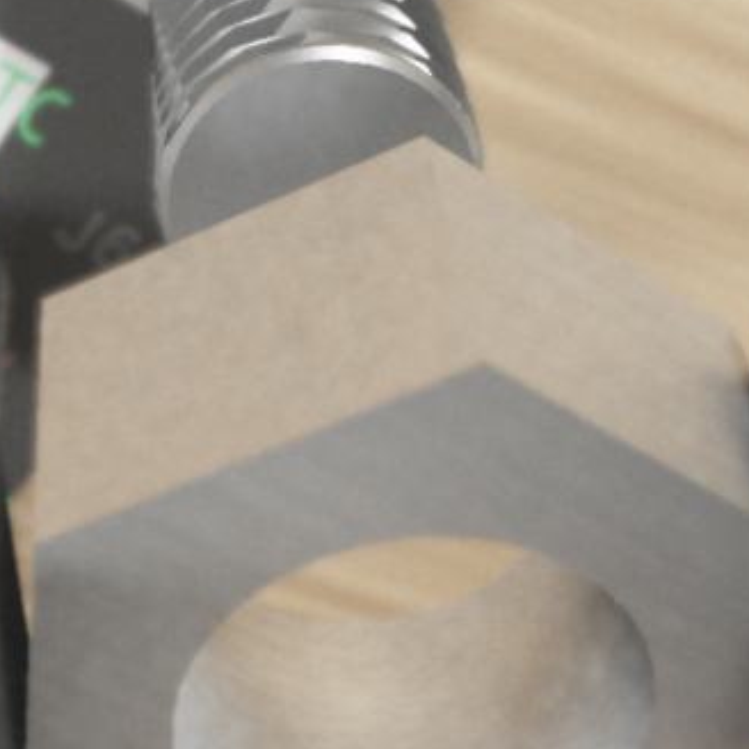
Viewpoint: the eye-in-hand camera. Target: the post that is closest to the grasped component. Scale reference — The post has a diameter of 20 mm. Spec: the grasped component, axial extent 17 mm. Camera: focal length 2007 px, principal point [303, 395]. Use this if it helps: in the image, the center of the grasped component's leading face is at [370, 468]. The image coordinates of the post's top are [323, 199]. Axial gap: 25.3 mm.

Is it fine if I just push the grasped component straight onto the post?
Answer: Yes. It's lined up and straight, so push it straight on.
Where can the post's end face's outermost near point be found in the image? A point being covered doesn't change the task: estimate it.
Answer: [299, 62]
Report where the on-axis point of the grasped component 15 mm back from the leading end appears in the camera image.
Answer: [409, 688]
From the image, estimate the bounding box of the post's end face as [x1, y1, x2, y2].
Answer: [169, 59, 476, 326]
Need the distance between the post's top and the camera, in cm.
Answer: 11.8 cm
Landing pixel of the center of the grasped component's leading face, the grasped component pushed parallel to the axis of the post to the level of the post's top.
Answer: [323, 199]
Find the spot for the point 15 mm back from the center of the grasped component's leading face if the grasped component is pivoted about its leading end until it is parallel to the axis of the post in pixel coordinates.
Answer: [408, 688]
